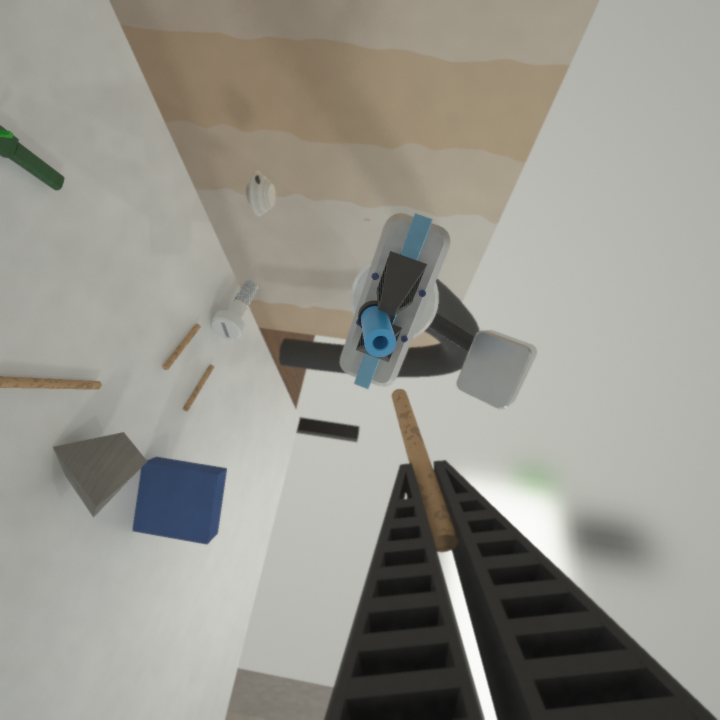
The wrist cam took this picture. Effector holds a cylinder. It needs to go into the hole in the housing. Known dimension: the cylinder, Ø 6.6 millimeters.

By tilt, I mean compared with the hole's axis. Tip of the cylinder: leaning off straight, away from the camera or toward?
Away

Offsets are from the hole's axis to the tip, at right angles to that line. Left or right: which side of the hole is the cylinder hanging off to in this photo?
right

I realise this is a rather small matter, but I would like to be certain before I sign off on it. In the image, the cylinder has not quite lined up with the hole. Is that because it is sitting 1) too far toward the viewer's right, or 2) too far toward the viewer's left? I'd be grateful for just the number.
1

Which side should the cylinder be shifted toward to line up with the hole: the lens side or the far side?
the lens side

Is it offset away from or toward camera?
Away
